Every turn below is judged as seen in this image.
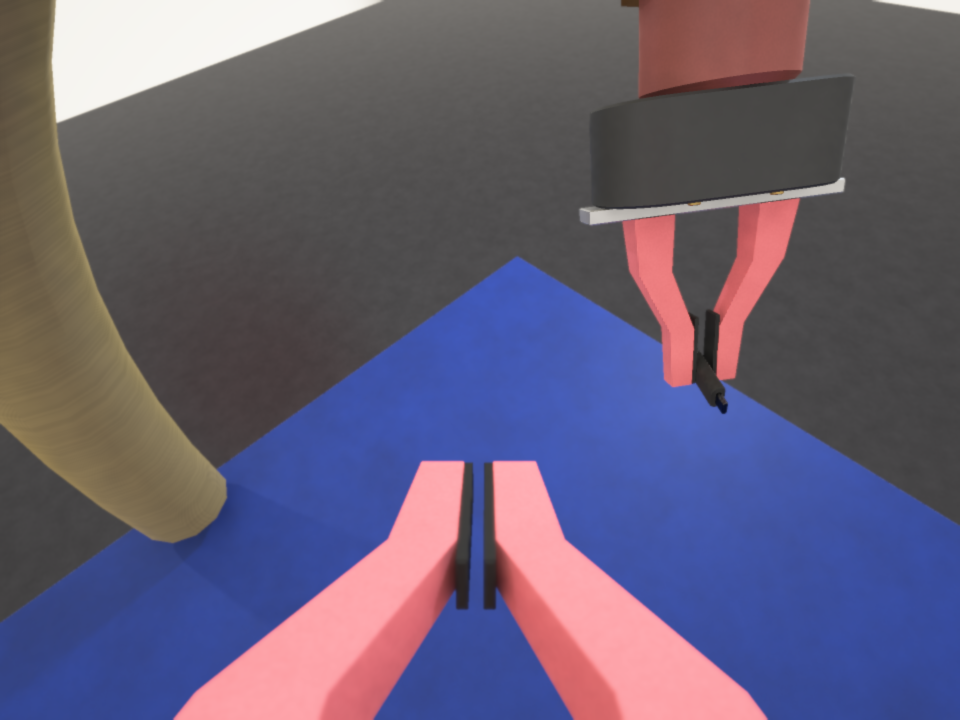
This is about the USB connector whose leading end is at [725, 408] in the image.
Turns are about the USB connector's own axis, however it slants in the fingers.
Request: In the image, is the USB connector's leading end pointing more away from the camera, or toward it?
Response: Toward
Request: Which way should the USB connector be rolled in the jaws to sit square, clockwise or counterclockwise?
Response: Clockwise
